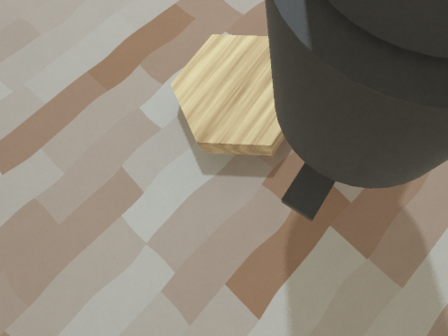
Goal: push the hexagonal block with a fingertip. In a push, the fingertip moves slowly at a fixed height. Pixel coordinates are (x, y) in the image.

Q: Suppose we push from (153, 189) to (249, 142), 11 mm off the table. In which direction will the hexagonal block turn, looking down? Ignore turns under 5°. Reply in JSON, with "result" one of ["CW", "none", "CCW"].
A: {"result": "CCW"}
